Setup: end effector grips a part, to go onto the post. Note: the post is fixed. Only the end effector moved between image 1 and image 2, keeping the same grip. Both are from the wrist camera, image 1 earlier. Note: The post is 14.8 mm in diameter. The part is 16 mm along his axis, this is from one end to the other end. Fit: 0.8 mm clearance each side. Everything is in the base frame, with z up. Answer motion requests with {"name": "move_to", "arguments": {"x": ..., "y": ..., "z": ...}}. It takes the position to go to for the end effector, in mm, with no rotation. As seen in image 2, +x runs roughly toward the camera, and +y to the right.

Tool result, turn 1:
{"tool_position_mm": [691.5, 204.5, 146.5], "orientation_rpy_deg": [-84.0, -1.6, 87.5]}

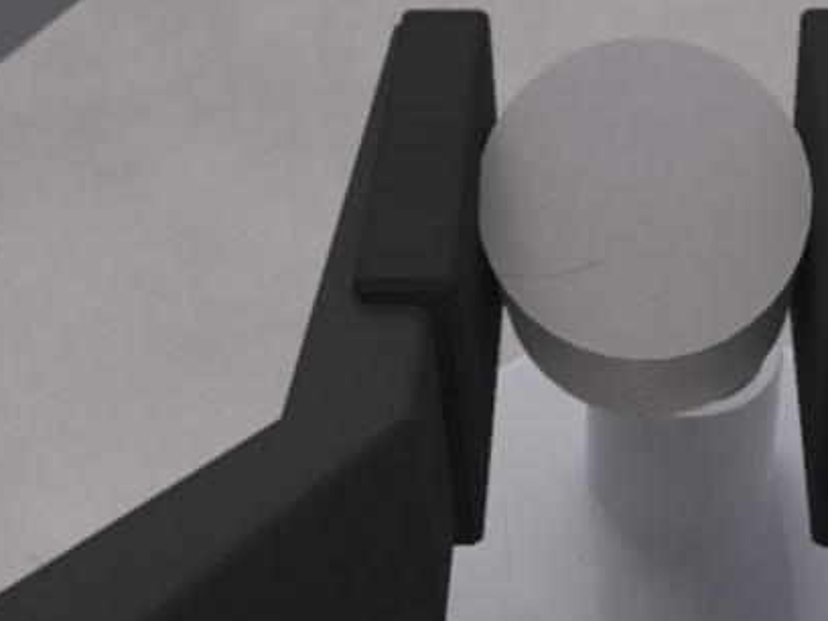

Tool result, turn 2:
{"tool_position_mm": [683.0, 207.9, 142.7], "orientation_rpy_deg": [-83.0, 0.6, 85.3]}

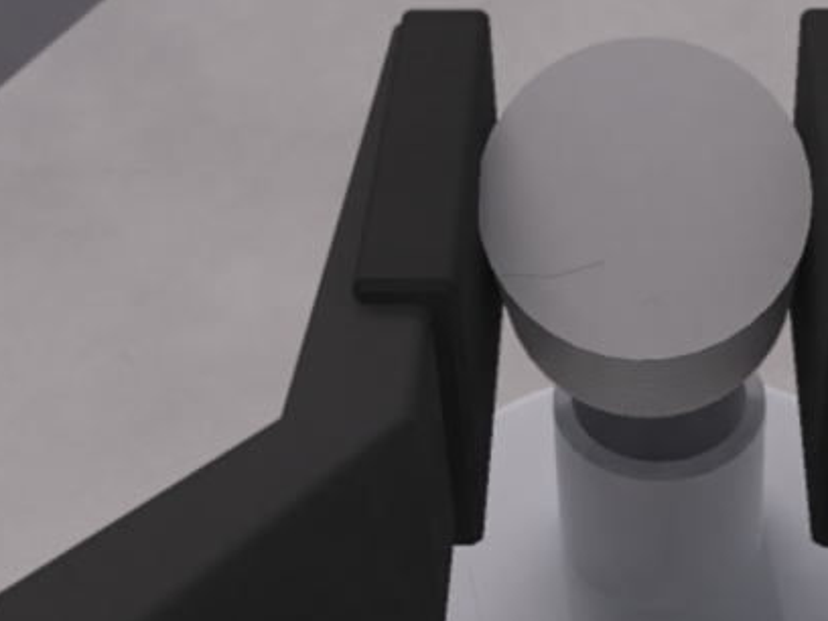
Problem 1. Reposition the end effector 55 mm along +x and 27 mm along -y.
{"name": "move_to", "arguments": {"x": 738.0, "y": 180.9, "z": 142.7}}
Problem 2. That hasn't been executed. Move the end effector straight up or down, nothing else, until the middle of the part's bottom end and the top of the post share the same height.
{"name": "move_to", "arguments": {"x": 683.0, "y": 207.9, "z": 133.2}}
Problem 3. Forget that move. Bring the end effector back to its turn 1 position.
{"name": "move_to", "arguments": {"x": 691.5, "y": 204.5, "z": 146.5}}
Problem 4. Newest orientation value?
[-83.0, 0.6, 85.3]
